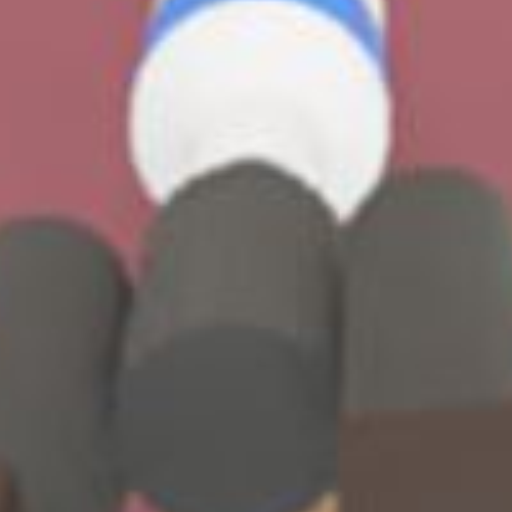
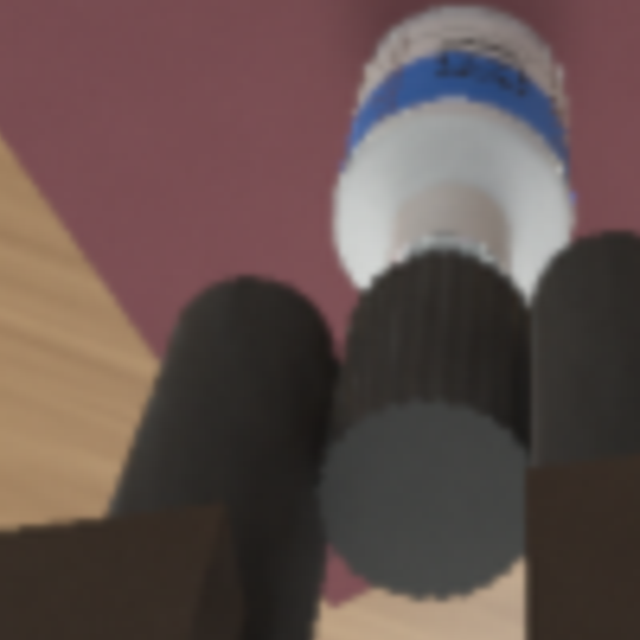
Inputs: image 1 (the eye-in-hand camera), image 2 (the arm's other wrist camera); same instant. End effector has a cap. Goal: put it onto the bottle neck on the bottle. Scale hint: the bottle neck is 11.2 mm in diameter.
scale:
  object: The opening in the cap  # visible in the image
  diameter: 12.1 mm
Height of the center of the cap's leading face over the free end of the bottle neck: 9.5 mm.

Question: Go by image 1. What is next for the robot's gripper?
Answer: It's lined up and straight, so push it straight on.
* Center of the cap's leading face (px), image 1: [246, 257]
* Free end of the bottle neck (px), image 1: [251, 208]
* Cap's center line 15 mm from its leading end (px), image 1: [238, 345]
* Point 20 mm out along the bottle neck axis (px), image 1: [242, 317]
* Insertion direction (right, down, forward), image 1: [0.03, -0.31, 0.95]
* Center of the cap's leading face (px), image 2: [443, 339]
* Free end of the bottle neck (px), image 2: [446, 294]
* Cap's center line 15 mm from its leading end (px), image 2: [436, 421]
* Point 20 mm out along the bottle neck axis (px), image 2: [437, 395]
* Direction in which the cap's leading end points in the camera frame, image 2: [0.03, -0.31, 0.95]
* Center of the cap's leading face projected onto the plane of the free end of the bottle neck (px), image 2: [447, 294]
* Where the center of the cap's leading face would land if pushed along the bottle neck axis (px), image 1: [250, 208]
